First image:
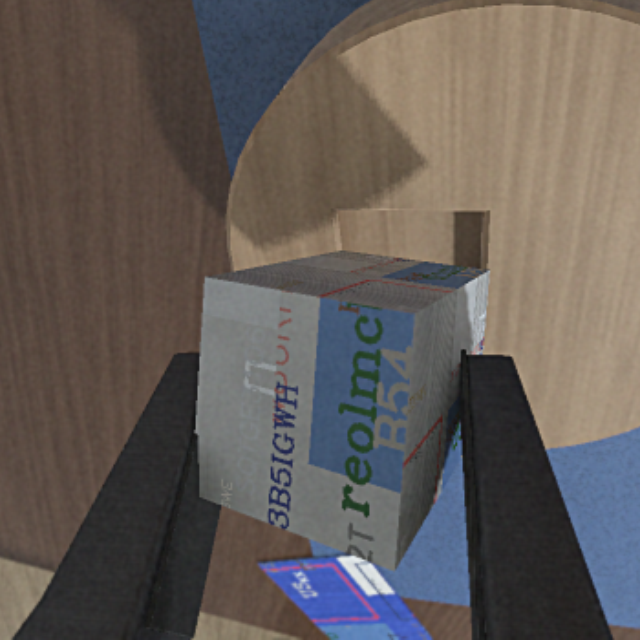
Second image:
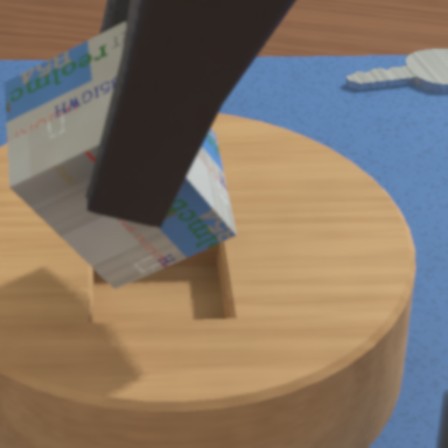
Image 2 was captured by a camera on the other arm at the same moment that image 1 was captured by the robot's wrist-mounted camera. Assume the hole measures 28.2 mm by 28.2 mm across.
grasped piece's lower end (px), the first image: (405, 336)
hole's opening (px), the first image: (411, 271)
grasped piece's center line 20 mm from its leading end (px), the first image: (358, 368)
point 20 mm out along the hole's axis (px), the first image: (402, 344)
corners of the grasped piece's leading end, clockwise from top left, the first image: (342, 250), (489, 270), (476, 432), (331, 395)
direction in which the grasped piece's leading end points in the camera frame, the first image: [0.41, -0.01, 0.91]
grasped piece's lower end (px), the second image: (166, 209)
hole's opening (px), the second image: (158, 274)
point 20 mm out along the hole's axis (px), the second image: (159, 196)
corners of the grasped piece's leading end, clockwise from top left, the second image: (103, 185), (215, 133), (236, 235), (114, 289)
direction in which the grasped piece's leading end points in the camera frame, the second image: [0.48, 0.61, 0.63]
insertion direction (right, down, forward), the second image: [-0.01, 0.89, 0.46]
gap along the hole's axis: 16.6 mm
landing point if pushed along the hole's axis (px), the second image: (165, 274)
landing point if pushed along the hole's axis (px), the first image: (412, 277)

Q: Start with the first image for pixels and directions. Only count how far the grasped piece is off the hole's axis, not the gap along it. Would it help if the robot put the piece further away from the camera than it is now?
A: No

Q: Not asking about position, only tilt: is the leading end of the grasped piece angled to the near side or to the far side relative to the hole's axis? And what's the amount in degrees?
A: 29° to the far side

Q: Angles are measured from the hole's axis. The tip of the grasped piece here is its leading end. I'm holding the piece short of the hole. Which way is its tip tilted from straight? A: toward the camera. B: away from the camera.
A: B

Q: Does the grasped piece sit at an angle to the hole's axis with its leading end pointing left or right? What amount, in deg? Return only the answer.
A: 18° right

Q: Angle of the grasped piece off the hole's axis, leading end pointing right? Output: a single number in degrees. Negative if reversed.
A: +18

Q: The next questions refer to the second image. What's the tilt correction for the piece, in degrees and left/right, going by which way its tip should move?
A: 29° left

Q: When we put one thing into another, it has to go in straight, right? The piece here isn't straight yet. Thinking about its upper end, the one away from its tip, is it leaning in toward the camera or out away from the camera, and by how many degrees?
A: In toward the camera, 19 degrees.
